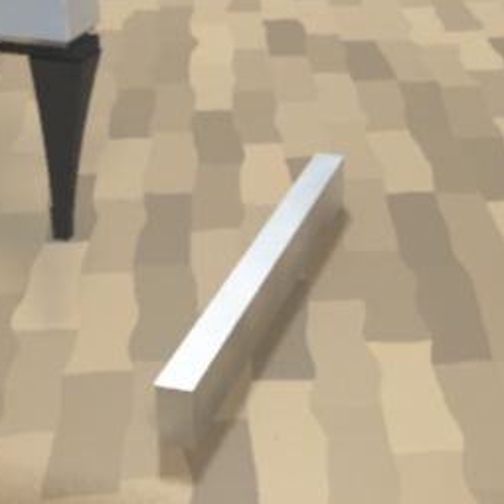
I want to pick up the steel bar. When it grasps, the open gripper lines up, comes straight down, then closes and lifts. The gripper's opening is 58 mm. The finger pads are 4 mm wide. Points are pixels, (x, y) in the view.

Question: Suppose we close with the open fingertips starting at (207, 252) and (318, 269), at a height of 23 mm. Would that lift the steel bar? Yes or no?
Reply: Yes
